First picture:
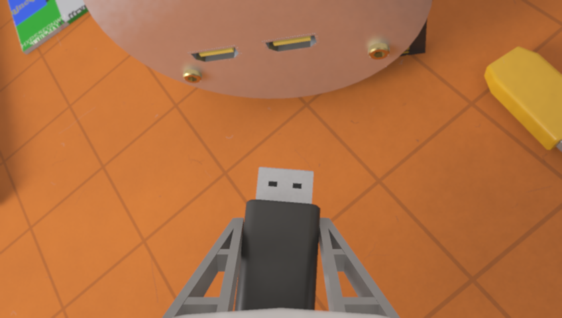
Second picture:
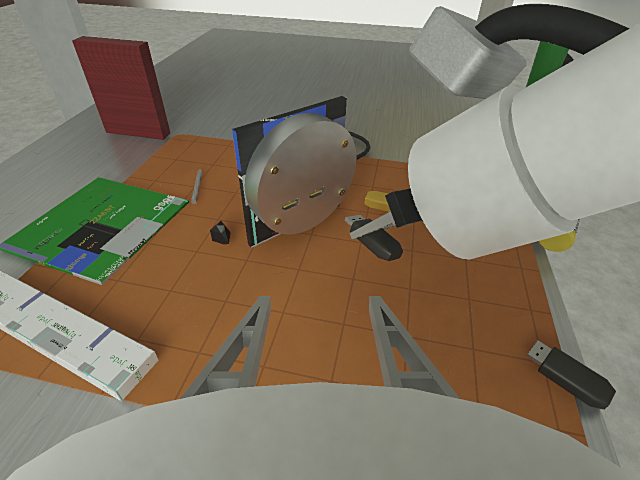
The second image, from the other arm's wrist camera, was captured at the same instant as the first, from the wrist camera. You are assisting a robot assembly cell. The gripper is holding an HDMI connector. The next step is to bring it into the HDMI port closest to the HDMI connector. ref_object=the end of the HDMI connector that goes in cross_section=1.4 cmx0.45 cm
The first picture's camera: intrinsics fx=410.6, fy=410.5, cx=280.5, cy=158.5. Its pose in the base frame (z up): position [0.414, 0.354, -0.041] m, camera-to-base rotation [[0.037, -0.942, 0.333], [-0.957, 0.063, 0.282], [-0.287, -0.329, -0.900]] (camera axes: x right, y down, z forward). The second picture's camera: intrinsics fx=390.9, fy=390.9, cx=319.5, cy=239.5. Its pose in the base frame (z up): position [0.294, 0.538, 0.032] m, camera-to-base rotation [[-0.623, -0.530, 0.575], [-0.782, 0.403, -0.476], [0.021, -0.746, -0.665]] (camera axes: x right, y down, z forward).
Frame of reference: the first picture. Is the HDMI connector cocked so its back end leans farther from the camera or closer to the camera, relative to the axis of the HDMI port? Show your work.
If it were straight, the HDMI connector would be seen about 72° from end-on
It's seen about 74° from end-on
Its back end leans 74 - 72 = 2° farther from the camera, so its leading end points closer to the camera
So: Farther
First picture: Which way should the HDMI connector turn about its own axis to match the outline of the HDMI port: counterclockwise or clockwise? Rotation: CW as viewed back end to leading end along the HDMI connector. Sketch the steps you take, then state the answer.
Across its leading end, its midline runs from (259, 168) to (313, 173)
Matched to the HDMI port, that would run from (261, 171) to (312, 171)
So it's rolled about 17° clockwise
So: Counterclockwise
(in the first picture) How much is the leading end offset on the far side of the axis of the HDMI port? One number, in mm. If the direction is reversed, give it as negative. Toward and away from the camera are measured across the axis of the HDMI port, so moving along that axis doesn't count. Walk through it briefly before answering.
The first picture: leading end at (286, 171), HDMI port at (291, 44)
The second picture: leading end at (351, 218), HDMI port at (317, 193)
Let g be the gap along the axis, d the offset away from the first picture's camera, and s the offset to the right in the first picture
s ≈ -0.4 mm
In the first picture it looks 31.9 mm out along the axis: 0.82 g + 0.58 d = 31.9
In the second picture it looks -0.5 mm across the axis (down is positive): 0.85 d - 0.52 s = -0.5
Solving: g = 39.5 mm, d = -0.8 mm
So: -0.8
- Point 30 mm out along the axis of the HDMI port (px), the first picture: (288, 138)
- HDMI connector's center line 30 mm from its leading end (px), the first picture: (276, 291)
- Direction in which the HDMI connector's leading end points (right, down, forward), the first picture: [0.08, -0.95, 0.30]
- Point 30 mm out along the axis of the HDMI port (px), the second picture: (342, 212)
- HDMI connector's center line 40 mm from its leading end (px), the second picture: (390, 251)
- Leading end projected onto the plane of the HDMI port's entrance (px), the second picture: (317, 192)
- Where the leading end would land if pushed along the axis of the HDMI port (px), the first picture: (290, 42)
